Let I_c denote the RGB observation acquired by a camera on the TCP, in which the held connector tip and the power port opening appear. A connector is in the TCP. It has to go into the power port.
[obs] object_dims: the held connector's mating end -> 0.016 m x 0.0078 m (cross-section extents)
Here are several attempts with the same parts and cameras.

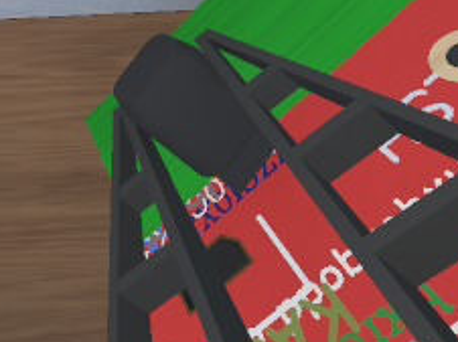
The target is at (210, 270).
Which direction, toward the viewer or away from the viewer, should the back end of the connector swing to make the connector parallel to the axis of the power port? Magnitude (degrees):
1° toward
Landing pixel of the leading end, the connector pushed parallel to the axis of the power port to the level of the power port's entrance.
(255, 160)

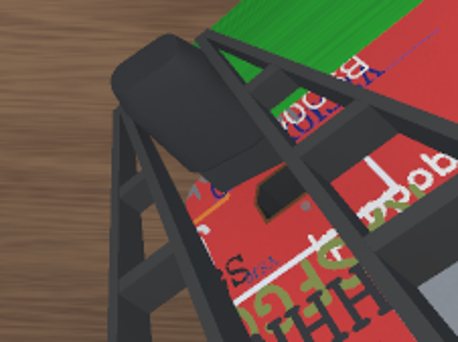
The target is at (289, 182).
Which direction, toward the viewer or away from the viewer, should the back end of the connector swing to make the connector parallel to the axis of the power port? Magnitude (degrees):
0°
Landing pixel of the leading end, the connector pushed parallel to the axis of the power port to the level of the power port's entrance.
(266, 178)

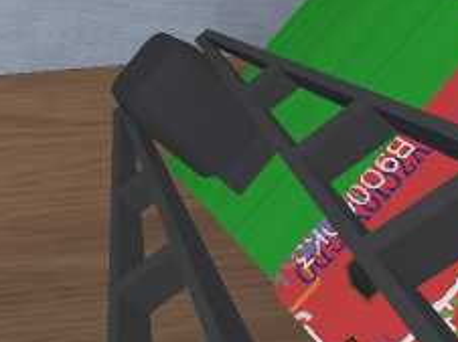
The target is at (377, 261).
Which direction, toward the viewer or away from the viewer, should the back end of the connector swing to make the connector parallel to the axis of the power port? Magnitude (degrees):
3° toward
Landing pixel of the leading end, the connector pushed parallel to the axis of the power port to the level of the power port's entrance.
(376, 261)

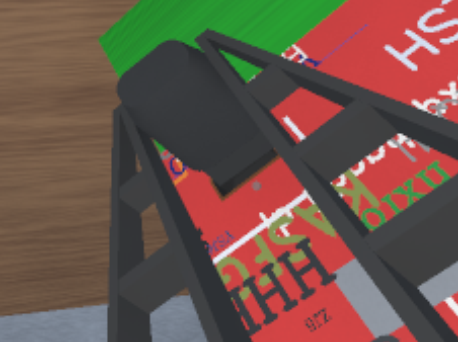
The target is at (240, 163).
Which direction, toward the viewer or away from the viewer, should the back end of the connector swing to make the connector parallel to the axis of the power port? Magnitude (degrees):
1° away
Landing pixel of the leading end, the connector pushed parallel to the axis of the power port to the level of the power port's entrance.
(259, 166)

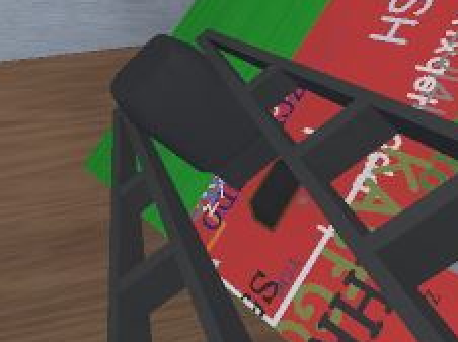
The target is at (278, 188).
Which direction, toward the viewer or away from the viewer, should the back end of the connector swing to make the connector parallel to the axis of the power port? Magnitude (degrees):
2° toward
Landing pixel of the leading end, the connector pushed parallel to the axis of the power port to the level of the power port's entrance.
(284, 178)

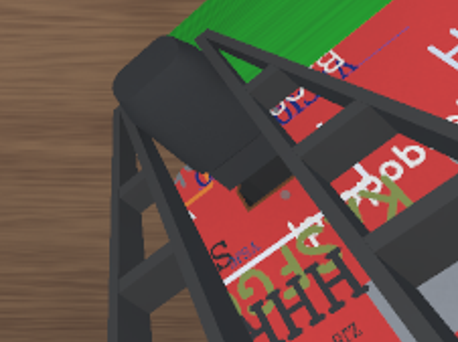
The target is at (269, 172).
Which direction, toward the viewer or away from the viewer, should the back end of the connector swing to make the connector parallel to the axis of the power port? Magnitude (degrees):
0°
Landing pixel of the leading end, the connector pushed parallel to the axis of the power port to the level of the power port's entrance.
(269, 172)

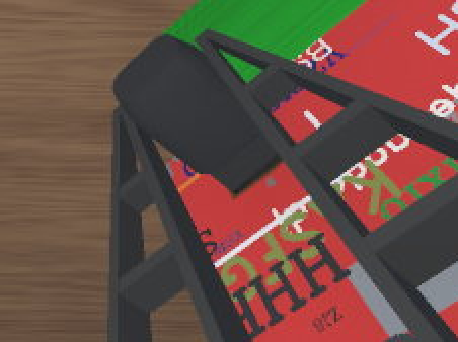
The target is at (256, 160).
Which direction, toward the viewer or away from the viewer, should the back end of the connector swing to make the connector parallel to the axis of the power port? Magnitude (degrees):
1° away
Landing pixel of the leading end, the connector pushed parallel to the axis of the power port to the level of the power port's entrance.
(255, 160)
